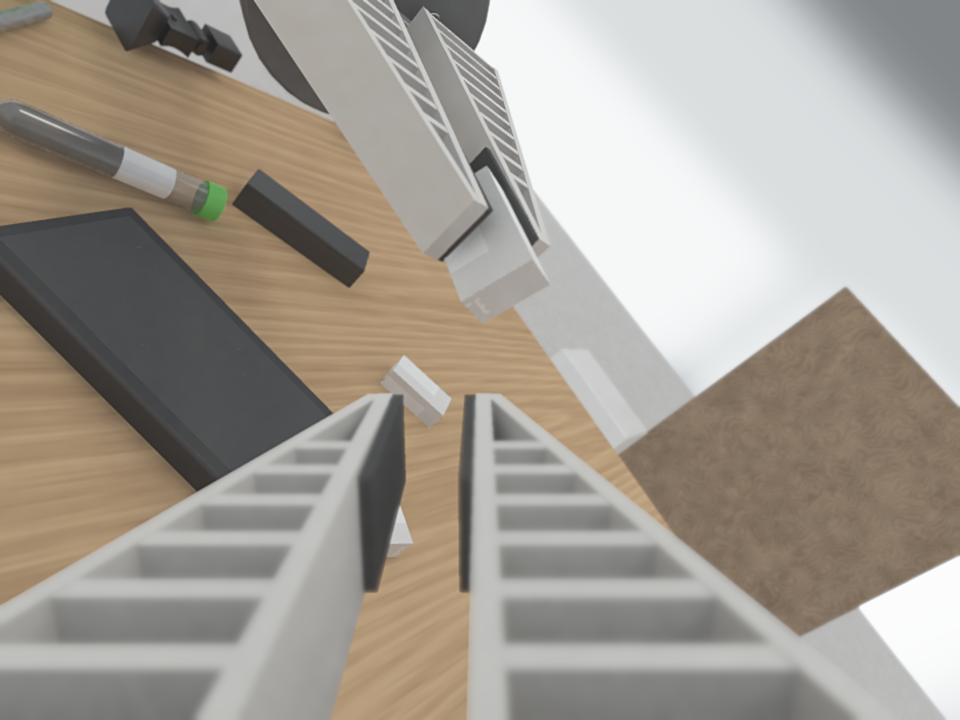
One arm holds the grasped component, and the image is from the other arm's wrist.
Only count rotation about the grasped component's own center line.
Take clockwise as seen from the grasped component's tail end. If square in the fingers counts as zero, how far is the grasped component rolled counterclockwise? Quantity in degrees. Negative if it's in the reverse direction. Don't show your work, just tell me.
18

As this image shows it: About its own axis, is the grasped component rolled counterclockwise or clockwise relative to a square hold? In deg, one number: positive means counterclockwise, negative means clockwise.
-18
